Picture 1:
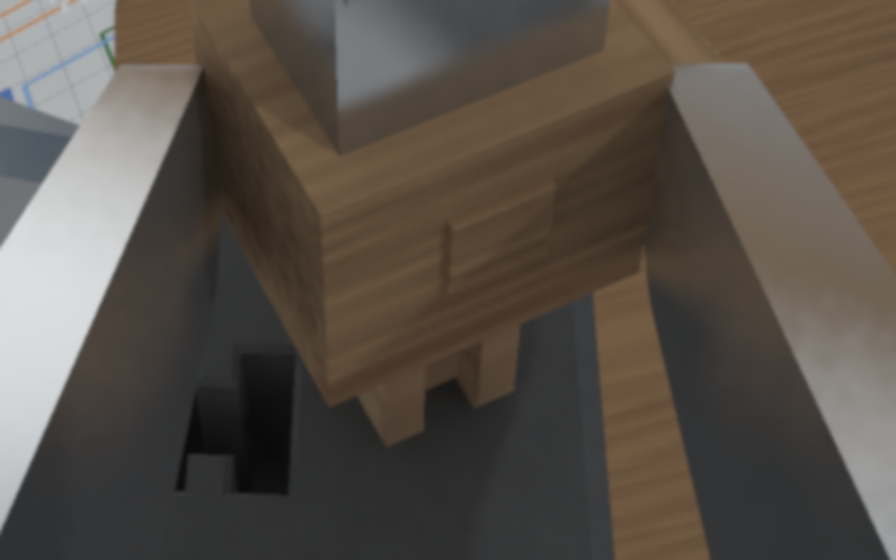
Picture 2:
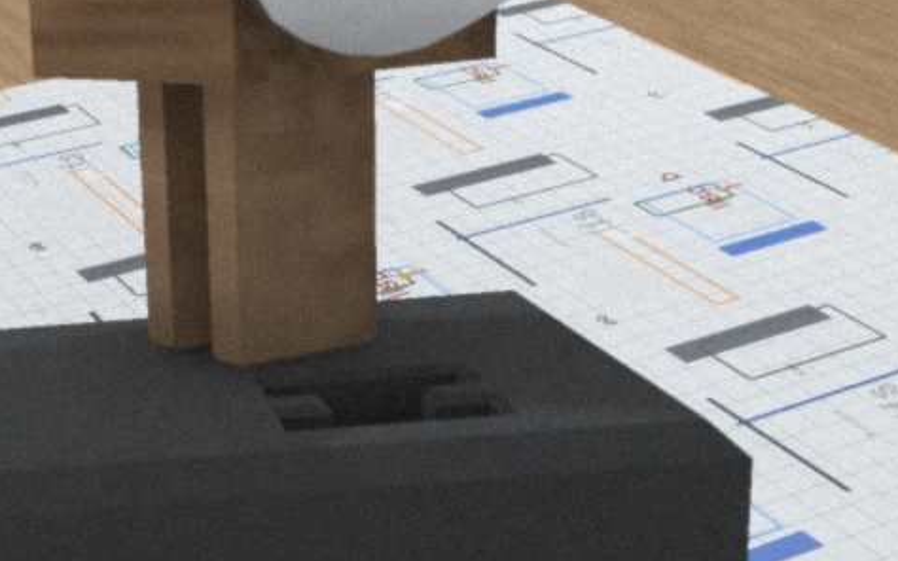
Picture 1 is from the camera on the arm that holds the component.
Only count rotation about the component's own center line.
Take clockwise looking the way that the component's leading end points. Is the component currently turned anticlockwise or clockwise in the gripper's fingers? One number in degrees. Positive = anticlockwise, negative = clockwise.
28
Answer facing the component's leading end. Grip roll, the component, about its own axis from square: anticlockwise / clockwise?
Clockwise
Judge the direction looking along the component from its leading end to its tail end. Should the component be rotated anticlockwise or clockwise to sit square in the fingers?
Anticlockwise
